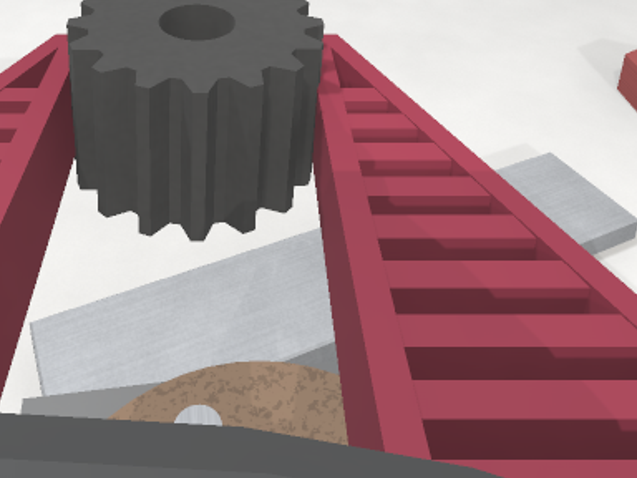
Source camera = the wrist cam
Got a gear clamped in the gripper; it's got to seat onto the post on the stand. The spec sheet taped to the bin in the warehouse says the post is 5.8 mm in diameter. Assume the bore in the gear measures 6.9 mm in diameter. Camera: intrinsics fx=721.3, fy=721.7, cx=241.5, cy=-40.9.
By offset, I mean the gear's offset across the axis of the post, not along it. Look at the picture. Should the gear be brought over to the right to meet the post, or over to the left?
left
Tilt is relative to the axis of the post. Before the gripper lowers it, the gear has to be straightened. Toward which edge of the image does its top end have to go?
Left
